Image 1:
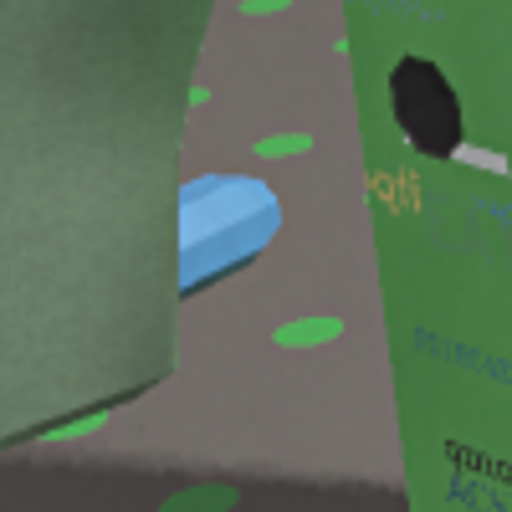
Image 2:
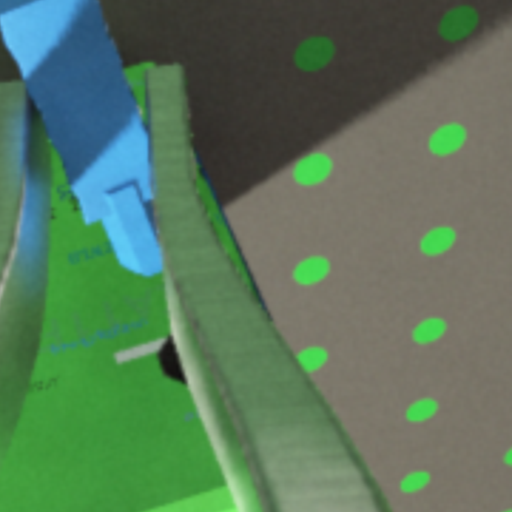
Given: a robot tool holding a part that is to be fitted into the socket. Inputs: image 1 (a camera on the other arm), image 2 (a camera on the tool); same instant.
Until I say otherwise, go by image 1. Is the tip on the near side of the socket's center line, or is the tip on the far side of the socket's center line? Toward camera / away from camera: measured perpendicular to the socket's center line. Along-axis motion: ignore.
near side
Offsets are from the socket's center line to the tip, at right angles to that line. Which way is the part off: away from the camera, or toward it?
toward
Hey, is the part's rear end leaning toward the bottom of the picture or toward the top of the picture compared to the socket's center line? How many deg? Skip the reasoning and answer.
down, 5 degrees
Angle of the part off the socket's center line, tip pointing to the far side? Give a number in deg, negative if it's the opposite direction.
5
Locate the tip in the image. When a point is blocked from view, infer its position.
(257, 205)
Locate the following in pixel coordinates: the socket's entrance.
(426, 107)
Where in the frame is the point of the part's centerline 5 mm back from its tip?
(198, 235)
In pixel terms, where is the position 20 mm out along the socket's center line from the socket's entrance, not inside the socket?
(182, 199)
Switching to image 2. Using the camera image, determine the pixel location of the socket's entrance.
(192, 354)
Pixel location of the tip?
(151, 259)
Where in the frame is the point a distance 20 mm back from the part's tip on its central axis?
(97, 130)
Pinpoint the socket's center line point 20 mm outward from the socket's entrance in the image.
(165, 239)
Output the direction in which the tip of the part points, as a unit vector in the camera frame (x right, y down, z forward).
[0.30, 0.79, 0.53]
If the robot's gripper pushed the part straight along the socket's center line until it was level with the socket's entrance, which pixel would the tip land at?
(173, 348)
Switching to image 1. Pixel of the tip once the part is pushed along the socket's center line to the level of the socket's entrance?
(445, 133)
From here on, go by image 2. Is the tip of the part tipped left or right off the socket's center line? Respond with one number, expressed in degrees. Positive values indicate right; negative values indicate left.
7
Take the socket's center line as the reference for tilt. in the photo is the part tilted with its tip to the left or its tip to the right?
right
